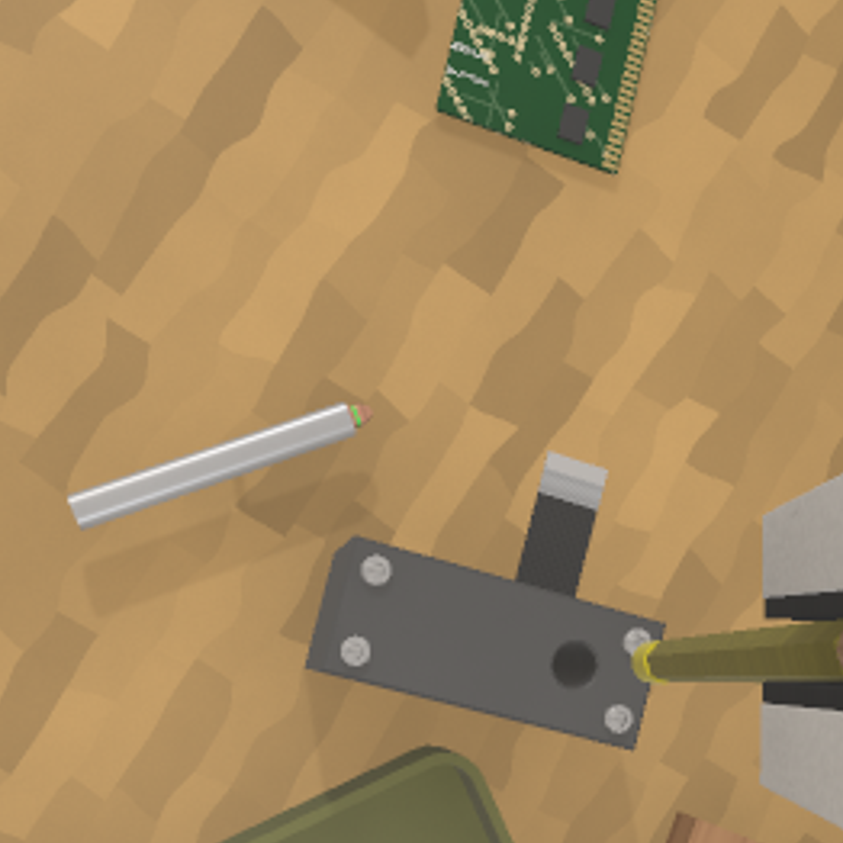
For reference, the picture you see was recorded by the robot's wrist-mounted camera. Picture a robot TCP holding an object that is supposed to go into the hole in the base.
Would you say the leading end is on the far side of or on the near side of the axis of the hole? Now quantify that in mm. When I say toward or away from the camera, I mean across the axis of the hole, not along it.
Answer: far side, 5.3 mm
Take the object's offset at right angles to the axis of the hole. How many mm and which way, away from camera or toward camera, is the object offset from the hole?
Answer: 5.3 mm away from the camera.
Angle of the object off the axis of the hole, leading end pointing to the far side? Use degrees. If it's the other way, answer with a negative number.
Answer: 5
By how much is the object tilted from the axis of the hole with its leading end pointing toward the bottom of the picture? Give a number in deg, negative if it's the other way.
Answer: 1
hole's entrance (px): (575, 665)
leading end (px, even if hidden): (650, 662)
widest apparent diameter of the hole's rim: 45 px
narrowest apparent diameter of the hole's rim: 43 px
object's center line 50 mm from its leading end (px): (749, 656)
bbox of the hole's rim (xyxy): [554, 643, 597, 688]
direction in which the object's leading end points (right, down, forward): [-0.16, 0.00, 0.99]
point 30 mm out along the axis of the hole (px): (626, 668)
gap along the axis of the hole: 27.8 mm
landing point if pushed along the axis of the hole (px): (601, 660)
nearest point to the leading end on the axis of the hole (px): (621, 667)
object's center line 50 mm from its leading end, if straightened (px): (781, 666)
